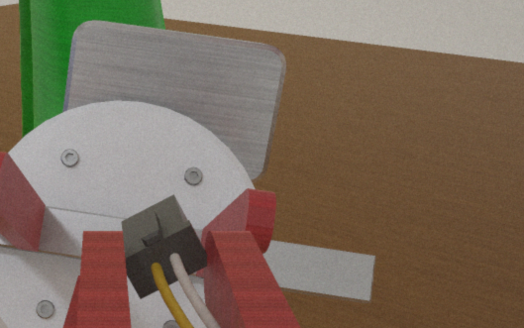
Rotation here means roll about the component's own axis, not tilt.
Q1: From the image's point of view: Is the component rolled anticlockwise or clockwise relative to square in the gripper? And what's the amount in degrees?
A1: anticlockwise, 28°
